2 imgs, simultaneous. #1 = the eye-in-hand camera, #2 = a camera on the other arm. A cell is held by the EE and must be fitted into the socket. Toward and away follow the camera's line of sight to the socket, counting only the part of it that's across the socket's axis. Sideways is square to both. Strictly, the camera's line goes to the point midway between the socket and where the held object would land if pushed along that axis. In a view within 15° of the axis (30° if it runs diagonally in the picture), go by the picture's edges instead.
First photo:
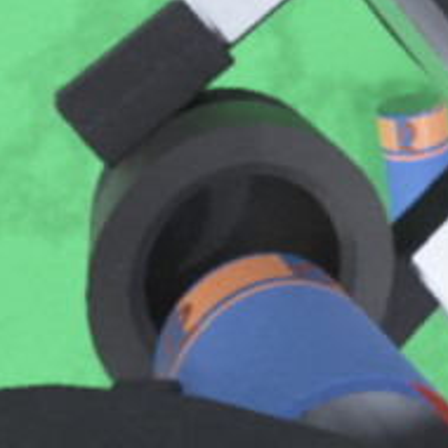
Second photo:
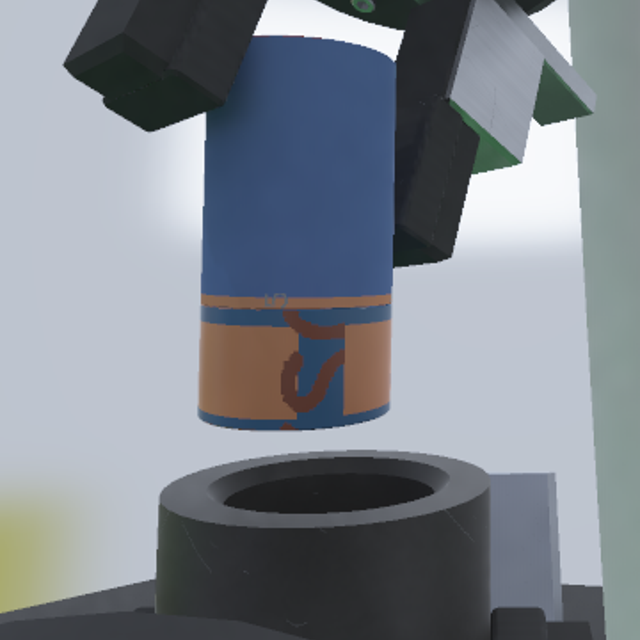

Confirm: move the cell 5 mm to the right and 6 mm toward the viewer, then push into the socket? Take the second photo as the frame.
Not yet. Swing the cell's rear end 3° away from the viewer, pivoting on its leading end. Then make that move, and slide it straight in.
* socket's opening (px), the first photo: (247, 276)
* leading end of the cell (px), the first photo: (257, 353)
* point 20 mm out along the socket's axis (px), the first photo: (268, 324)
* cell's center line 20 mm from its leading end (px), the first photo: (286, 408)
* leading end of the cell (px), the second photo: (296, 412)
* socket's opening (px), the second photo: (332, 481)
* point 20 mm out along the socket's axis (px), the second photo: (335, 329)
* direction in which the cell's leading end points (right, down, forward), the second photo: [-0.01, 1.00, -0.04]
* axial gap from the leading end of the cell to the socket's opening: 8 mm
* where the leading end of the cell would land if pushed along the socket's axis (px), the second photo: (295, 473)
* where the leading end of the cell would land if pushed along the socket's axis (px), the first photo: (248, 331)
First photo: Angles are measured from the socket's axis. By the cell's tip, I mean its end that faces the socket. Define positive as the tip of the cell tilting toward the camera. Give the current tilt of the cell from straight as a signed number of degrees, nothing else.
-2
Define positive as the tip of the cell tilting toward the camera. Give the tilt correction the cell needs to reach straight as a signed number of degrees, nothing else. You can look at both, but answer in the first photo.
2
